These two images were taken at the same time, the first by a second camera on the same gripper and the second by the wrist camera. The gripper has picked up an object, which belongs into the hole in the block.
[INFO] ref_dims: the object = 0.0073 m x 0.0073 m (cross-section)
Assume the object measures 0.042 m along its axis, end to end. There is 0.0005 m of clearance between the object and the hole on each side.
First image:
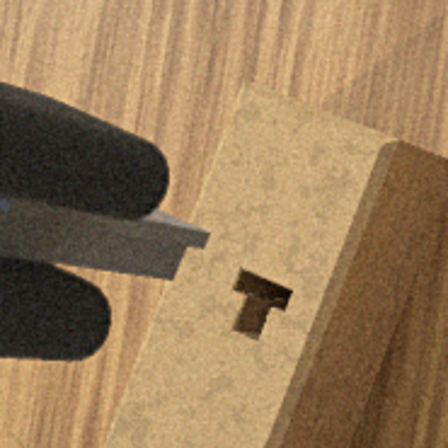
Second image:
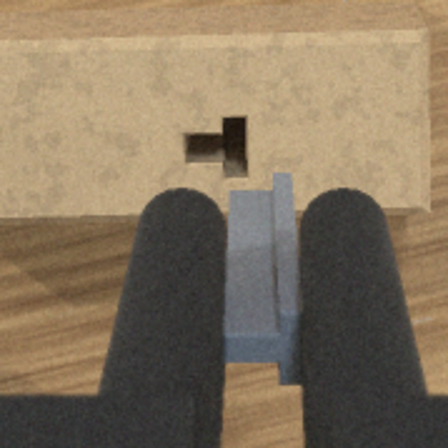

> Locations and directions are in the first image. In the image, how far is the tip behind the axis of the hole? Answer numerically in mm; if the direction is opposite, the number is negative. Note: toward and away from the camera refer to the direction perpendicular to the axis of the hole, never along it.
-1

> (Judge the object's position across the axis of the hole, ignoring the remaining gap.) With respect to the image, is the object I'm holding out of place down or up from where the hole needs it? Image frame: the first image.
up

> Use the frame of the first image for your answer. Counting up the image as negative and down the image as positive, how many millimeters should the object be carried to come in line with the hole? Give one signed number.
+6 mm

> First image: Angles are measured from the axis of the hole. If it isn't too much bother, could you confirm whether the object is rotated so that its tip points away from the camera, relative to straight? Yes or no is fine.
Yes

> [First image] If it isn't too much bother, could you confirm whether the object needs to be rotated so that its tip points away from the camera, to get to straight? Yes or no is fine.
No
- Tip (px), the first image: x=175, y=249
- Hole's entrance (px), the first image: x=256, y=307
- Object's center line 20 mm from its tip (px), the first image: x=89, y=233
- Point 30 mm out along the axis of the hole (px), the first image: x=138, y=292
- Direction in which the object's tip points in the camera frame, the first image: [0.22, 0.06, 0.97]
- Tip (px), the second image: x=260, y=202
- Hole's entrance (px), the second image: x=215, y=148
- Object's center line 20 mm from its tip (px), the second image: x=261, y=263
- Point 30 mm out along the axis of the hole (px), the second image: x=208, y=214
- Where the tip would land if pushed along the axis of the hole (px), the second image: x=260, y=147
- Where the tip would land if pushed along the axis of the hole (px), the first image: x=271, y=267

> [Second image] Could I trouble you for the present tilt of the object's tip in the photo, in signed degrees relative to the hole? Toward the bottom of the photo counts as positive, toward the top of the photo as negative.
-2°

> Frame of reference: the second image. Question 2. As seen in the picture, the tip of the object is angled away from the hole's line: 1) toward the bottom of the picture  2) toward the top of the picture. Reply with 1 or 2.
2
